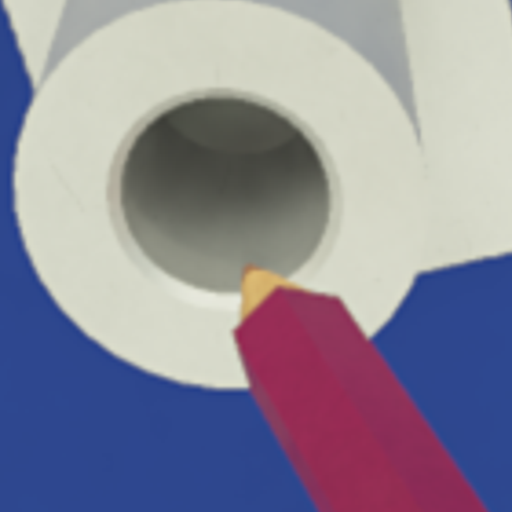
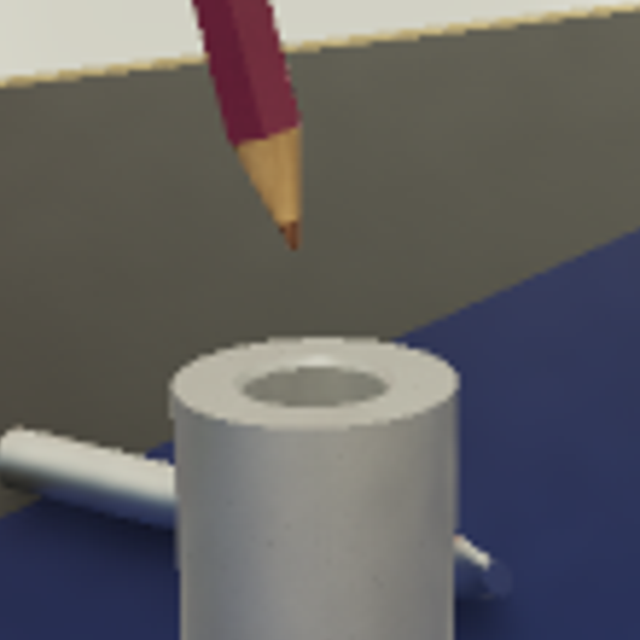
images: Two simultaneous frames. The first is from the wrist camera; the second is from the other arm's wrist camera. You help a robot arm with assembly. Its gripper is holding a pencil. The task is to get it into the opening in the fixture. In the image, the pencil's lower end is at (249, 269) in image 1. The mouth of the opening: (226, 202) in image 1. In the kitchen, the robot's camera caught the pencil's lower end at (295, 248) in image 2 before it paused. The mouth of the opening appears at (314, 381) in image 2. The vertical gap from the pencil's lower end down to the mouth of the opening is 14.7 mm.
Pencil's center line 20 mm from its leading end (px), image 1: (323, 389)
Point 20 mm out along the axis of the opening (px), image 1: (219, 297)
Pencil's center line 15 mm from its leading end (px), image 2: (259, 110)
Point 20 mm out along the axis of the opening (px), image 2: (313, 200)
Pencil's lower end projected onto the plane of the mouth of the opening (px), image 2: (297, 380)
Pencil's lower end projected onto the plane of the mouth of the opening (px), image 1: (252, 201)

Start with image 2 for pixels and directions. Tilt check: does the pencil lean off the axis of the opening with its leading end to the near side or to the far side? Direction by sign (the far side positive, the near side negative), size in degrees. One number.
-6

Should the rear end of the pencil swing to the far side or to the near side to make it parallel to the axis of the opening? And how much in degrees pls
6° to the near side

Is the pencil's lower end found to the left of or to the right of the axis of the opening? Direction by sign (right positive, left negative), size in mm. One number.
-2

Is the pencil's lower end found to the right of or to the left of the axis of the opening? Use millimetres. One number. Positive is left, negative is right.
2

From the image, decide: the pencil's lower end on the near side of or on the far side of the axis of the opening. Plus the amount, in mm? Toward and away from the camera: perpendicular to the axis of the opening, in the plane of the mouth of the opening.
0 mm

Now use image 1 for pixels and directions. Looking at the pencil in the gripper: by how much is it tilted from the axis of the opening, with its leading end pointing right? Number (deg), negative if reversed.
-15

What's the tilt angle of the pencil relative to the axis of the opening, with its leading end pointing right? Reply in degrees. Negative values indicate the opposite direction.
-15
